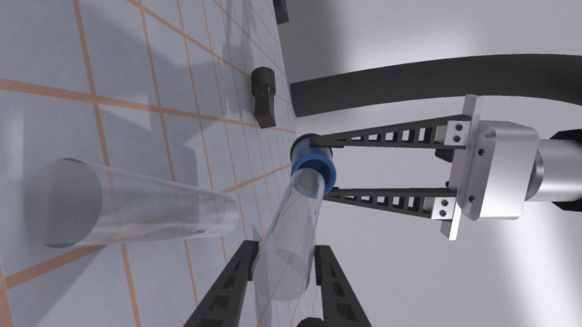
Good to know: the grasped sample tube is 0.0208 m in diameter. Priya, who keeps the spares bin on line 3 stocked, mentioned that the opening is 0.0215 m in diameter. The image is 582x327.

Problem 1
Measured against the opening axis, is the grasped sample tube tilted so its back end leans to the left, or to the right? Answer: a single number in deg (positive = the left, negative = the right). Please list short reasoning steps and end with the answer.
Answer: Tip at (307, 184)
50 mm back along its center line: (297, 217)
If it were straight, that would be at (309, 218)
The difference has a component of 11.5 px to the left
At about 2.1 px/mm, that's 11.5 / 2.1 = 5.5 mm
Its back end leans asin(5.5 / 50) = 6° that way, so its tip points to the right
So: +6
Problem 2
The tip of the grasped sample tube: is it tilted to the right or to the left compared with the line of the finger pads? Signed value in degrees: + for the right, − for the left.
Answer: +6
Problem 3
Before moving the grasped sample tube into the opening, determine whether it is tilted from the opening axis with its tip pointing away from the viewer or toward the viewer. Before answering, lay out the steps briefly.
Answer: Tip at (307, 184)
50 mm back along its center line: (297, 217)
If it were straight, that would be at (309, 218)
The difference has a component of 2.5 px toward the viewer
At about 1.93 px/mm, that's 2.5 / 1.93 = 1.3 mm
Its back end leans asin(1.3 / 50) = 1° that way, so its tip points away from the viewer
So: away
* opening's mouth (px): (313, 176)
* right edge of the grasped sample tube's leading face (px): (323, 183)
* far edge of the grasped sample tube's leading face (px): (308, 198)
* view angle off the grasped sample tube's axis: 19°
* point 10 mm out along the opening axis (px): (314, 181)
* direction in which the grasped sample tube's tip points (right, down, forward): [0.13, -0.26, 0.96]
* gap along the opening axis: 12.1 mm
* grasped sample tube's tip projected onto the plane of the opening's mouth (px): (307, 177)
